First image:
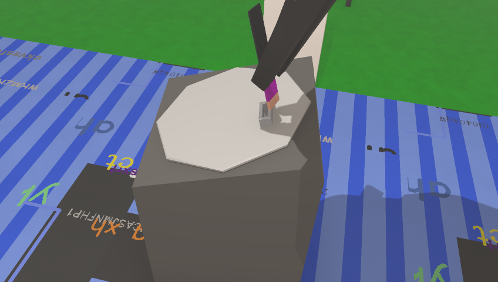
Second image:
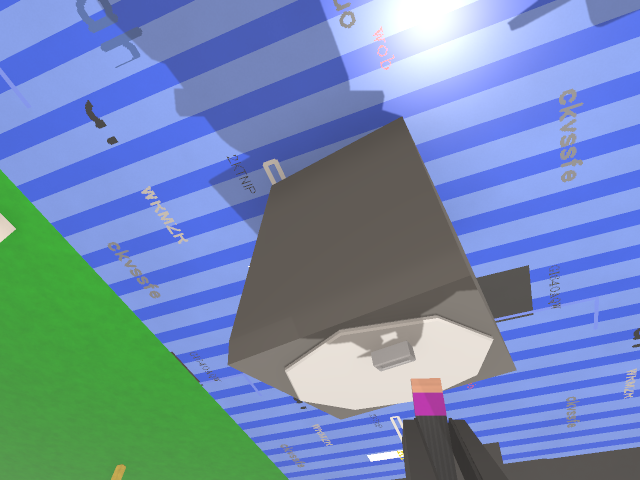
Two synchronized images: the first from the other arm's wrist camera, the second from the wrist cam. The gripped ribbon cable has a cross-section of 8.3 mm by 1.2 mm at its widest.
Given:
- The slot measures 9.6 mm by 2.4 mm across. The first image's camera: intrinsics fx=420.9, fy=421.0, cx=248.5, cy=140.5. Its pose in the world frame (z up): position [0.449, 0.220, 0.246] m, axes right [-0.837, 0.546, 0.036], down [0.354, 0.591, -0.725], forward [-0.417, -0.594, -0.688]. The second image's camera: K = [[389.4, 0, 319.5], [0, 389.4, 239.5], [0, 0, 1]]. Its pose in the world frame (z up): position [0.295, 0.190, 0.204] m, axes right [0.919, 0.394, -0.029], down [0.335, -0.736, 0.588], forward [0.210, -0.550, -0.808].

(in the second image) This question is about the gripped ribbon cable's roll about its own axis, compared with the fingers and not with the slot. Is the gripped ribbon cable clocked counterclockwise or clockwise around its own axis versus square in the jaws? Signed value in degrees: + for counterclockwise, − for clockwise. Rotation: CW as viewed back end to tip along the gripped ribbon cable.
5
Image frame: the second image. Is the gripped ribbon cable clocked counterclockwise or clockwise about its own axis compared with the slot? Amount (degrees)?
clockwise, 25°
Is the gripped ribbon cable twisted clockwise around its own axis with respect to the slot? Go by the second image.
yes
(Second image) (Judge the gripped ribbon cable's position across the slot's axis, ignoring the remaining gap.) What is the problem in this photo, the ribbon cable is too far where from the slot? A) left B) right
B
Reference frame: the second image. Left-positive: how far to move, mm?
7.8 mm
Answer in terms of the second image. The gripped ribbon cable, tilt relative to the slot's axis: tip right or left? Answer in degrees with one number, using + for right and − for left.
7
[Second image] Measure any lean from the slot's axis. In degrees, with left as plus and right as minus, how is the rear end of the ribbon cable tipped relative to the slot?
+7°
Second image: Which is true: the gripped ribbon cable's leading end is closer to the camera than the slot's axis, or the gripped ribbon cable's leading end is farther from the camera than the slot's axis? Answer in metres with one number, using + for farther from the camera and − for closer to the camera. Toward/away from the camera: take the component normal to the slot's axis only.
-0.0082
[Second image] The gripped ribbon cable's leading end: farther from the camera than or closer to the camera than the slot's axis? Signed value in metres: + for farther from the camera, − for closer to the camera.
-0.0082
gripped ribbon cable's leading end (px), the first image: [273, 104]
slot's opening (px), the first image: [265, 109]
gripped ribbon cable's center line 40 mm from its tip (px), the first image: [254, 12]
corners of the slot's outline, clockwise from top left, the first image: [262, 103], [267, 102], [267, 115], [262, 116]
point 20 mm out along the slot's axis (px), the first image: [256, 73]
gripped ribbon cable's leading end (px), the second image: [425, 378]
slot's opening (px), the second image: [394, 363]
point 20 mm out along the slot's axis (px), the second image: [410, 429]
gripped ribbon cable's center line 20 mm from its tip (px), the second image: [436, 457]
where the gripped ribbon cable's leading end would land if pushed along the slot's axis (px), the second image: [416, 348]
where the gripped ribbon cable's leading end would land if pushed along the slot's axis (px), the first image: [277, 121]
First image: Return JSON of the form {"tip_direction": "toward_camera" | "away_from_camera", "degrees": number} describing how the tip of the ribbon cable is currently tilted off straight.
{"tip_direction": "toward_camera", "degrees": 8}
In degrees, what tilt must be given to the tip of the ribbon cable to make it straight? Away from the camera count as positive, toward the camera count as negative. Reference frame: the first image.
+8°
